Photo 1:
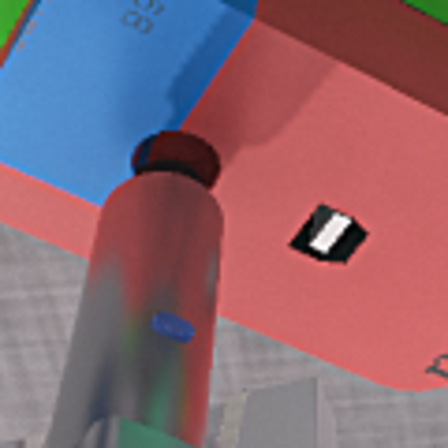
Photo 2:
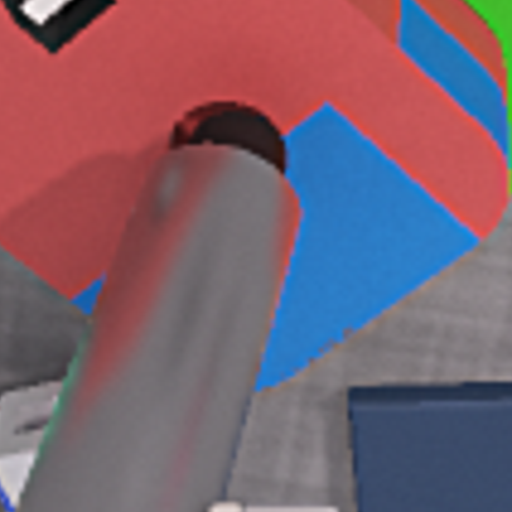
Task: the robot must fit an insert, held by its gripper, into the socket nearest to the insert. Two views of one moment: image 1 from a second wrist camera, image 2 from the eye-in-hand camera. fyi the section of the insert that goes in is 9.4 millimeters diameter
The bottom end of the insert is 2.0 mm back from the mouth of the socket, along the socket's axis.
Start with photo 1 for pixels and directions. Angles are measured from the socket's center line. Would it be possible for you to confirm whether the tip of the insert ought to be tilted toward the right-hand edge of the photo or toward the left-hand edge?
It ought to be tilted toward the right-hand edge.
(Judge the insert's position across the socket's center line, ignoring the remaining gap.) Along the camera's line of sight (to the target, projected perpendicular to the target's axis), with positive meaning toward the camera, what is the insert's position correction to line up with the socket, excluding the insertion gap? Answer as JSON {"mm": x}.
{"mm": 2.3}
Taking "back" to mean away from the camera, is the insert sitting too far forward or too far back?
too far back
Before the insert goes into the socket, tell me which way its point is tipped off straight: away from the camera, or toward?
Away
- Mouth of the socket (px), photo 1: [176, 166]
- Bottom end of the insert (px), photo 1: [167, 189]
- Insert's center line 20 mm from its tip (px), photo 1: [151, 288]
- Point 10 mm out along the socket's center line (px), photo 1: [163, 221]
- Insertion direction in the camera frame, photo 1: [-0.02, -0.52, 0.86]
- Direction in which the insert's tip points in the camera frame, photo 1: [-0.10, -0.39, 0.92]
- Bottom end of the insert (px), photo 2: [239, 148]
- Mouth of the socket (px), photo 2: [226, 150]
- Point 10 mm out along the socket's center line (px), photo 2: [213, 215]
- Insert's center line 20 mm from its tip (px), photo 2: [187, 307]
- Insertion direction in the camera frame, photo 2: [-0.01, -0.47, 0.88]
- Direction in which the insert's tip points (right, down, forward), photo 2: [0.11, -0.56, 0.82]
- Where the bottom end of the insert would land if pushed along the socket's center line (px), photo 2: [242, 135]
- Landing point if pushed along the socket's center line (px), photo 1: [169, 179]
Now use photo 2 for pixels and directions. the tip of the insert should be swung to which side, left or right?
left
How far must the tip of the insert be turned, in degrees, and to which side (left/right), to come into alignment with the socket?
5 degrees, left
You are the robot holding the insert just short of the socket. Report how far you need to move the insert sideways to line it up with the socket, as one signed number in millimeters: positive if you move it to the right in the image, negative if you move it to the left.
-1.1 mm
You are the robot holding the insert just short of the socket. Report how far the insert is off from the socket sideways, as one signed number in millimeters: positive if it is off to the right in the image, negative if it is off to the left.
+1.1 mm
